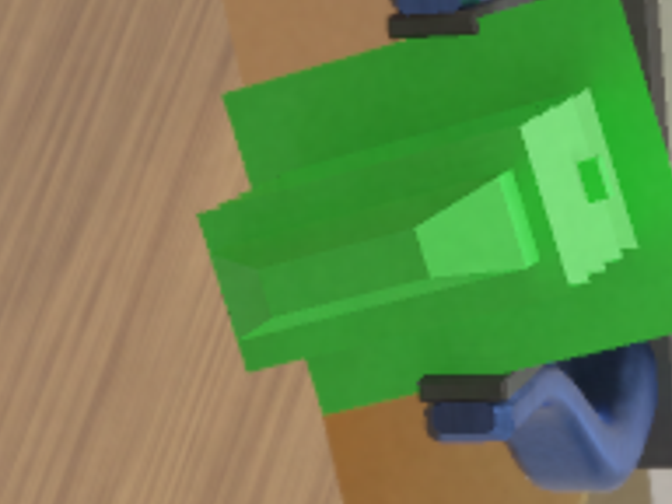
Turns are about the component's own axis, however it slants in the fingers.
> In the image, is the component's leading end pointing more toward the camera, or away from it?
toward

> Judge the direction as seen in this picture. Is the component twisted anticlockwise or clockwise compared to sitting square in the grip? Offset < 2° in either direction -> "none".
anticlockwise

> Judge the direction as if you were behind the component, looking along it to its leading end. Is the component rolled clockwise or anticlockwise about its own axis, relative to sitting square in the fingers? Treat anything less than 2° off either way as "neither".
clockwise
